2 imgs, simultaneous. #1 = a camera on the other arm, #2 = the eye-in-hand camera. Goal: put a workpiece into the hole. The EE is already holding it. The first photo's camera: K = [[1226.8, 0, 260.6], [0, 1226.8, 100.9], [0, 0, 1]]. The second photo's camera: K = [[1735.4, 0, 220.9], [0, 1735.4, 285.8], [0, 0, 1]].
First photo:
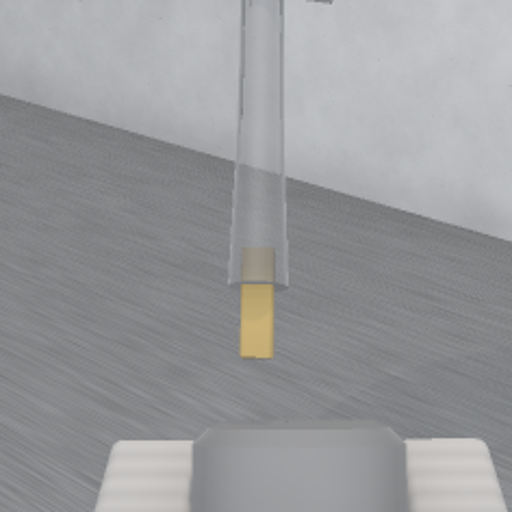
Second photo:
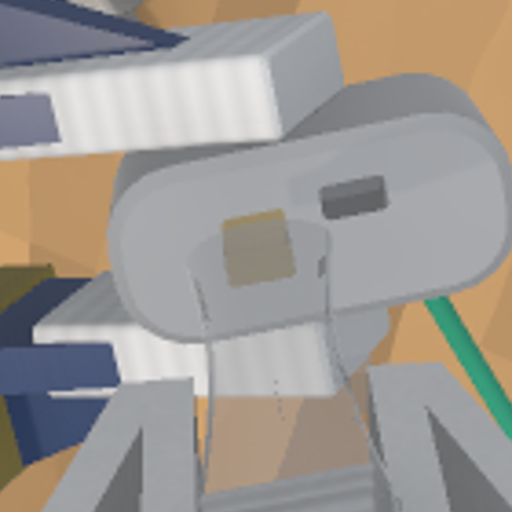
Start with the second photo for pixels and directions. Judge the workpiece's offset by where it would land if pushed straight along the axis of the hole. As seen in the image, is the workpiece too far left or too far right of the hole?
Too far left
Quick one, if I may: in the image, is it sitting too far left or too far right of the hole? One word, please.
left
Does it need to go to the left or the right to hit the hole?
right
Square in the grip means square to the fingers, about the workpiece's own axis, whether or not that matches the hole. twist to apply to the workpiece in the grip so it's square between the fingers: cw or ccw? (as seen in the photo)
cw
